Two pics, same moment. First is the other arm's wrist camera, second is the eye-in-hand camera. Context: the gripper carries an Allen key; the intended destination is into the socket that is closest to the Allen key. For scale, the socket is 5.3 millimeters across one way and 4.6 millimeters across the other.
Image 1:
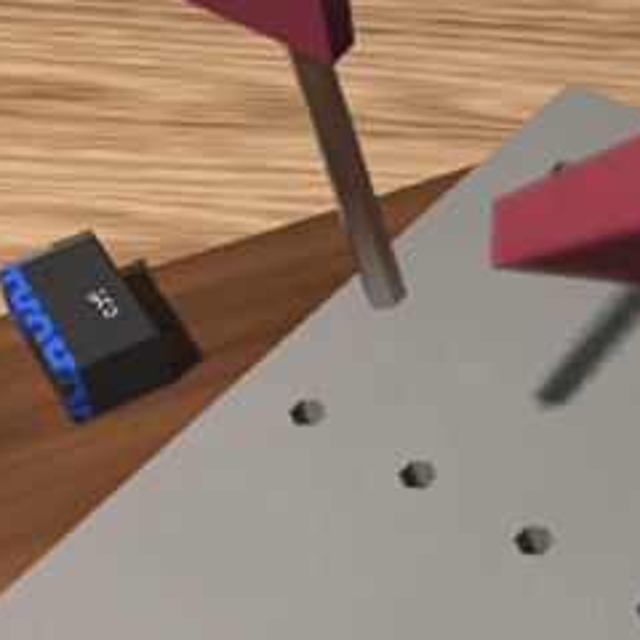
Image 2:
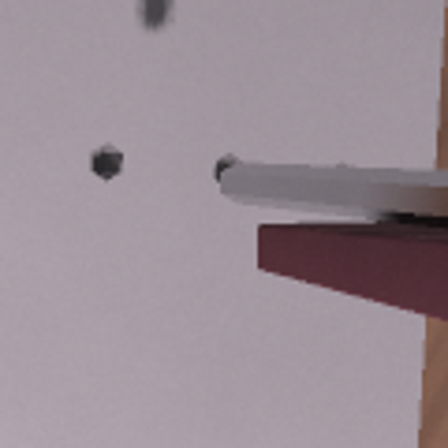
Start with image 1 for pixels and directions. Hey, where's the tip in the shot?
(388, 298)

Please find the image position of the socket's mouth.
(418, 475)

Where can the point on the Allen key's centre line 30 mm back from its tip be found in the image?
(317, 82)

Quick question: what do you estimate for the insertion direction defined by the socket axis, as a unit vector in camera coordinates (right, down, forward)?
[0.08, 0.58, 0.81]

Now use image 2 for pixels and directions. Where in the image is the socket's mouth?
(107, 161)

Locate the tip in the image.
(236, 182)

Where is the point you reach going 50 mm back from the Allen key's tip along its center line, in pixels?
(421, 197)

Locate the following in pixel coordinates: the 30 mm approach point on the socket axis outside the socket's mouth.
(211, 163)

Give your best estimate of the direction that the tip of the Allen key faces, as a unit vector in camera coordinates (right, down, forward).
[-0.32, -0.03, 0.95]

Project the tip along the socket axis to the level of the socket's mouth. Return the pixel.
(114, 177)

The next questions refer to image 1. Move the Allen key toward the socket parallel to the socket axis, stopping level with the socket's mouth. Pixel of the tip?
(415, 489)

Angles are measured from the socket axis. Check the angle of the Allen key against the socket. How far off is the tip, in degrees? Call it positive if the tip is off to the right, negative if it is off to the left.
+8.2°

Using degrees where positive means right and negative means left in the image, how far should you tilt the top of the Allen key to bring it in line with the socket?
8.2°

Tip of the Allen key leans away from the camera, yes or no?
No

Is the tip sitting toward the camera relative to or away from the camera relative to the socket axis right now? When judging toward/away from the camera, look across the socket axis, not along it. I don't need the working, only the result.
Toward

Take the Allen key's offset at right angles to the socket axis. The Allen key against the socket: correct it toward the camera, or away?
away

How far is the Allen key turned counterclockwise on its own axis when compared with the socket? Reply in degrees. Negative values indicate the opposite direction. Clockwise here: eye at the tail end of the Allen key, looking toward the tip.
3.8

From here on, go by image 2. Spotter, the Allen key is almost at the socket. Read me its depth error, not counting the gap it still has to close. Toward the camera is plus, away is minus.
-1 mm

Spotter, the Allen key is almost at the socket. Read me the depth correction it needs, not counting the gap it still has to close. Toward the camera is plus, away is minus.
+1 mm

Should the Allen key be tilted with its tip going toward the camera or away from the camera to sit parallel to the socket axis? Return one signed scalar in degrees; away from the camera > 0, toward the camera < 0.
-10.8
